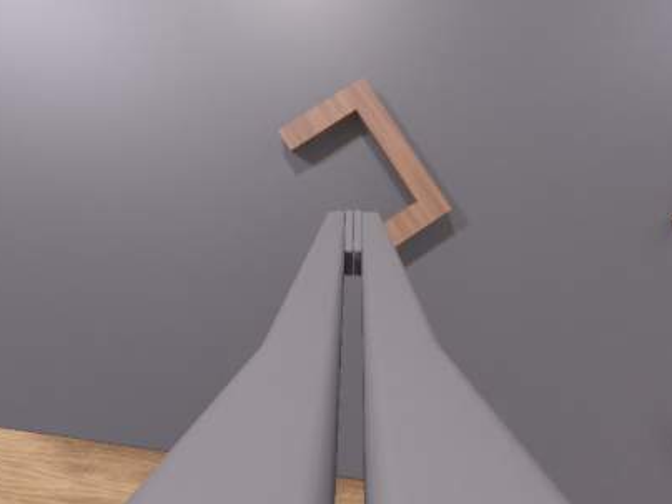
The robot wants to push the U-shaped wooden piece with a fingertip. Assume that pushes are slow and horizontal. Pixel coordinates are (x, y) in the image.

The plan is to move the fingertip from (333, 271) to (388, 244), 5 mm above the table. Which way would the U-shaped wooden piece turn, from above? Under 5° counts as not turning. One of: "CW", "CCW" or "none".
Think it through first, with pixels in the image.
In the image, it goes mostly right.
The center of mass is at (375, 163).
The push's line passes below the center of mass.
Pushing right, below the center of mass, turns it counterclockwise.
Answer: CCW
